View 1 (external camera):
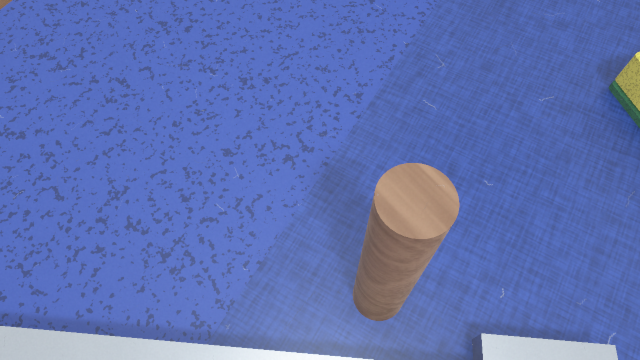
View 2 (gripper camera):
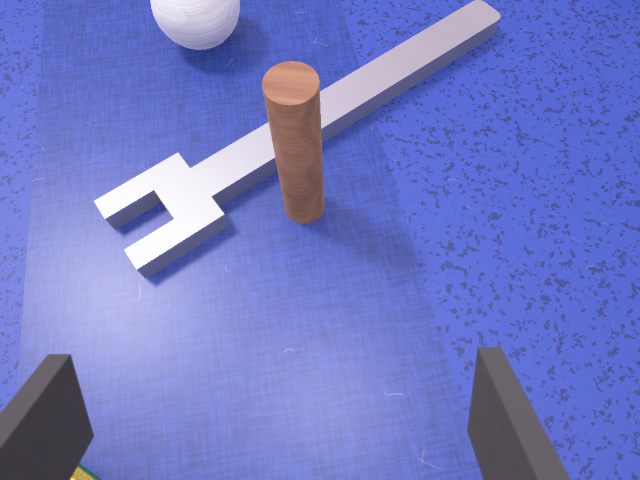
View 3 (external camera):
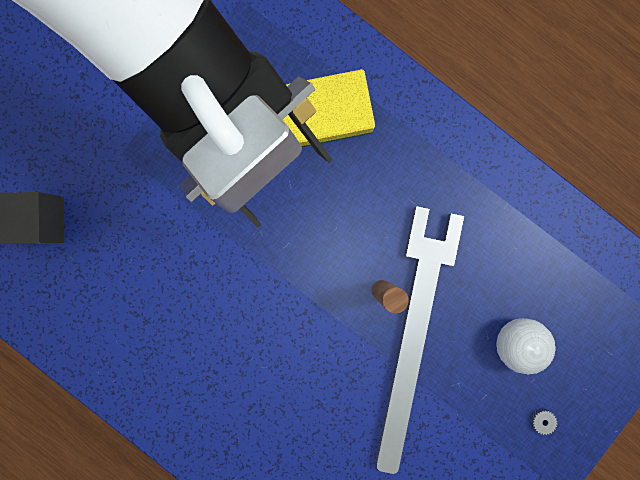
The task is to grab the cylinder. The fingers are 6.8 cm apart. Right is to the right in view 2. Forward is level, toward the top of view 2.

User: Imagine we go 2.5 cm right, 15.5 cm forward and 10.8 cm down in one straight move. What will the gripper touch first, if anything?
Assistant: The cylinder
